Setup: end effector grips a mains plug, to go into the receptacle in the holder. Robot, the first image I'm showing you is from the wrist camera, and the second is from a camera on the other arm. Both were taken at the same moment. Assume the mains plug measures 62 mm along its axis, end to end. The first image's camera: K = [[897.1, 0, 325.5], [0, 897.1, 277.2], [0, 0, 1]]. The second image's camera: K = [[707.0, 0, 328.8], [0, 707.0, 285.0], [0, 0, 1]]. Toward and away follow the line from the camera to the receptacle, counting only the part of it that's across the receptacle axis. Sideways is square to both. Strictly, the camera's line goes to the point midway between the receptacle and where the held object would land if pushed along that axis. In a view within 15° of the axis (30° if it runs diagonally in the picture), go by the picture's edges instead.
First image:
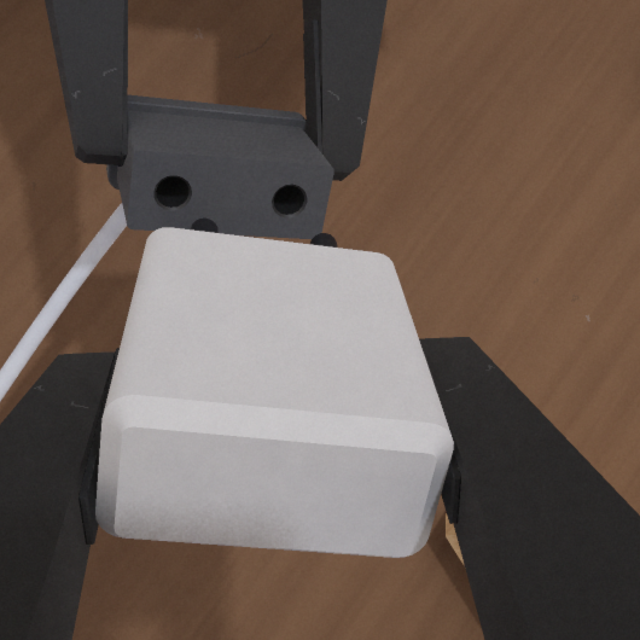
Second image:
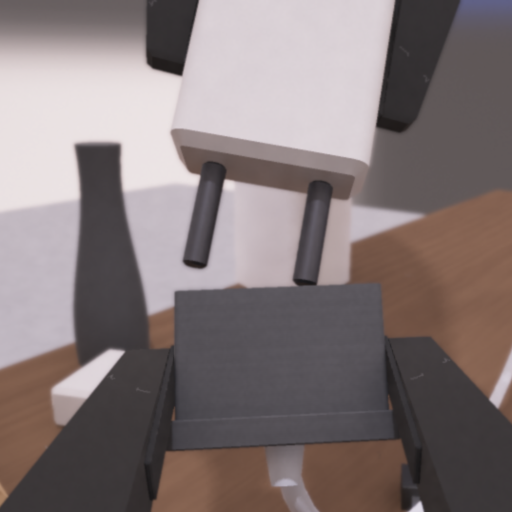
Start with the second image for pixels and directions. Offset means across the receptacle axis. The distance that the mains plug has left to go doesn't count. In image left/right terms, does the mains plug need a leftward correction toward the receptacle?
No
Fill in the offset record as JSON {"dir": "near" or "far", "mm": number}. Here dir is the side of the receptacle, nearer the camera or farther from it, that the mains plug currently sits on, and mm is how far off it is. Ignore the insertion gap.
{"dir": "far", "mm": 4.7}
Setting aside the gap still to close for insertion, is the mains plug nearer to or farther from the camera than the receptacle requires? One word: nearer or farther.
farther
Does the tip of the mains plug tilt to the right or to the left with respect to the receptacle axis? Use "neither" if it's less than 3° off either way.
left
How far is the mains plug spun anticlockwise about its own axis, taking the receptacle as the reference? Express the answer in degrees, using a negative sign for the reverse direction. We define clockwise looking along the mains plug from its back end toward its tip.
1
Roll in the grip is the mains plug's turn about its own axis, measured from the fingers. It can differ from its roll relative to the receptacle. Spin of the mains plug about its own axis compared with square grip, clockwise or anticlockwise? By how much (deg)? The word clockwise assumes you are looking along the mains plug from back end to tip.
clockwise, 10°
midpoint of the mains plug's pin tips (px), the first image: [264, 237]
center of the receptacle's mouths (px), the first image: [232, 197]
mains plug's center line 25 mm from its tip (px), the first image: [267, 311]
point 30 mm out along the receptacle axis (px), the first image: [275, 286]
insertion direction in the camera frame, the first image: [-0.28, -0.46, 0.84]
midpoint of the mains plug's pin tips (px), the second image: [249, 275]
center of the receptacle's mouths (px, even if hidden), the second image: [278, 295]
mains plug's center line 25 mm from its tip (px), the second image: [274, 141]
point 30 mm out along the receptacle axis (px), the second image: [272, 125]
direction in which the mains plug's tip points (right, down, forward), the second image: [-0.15, 0.96, -0.22]
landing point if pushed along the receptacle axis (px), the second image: [250, 301]
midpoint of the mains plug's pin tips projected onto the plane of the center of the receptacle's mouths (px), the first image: [258, 225]
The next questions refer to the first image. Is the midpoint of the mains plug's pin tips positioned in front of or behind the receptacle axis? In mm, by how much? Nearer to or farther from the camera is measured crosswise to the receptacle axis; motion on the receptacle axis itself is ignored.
behind, 6.5 mm
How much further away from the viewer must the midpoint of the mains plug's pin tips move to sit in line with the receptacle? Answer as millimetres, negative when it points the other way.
-6.5
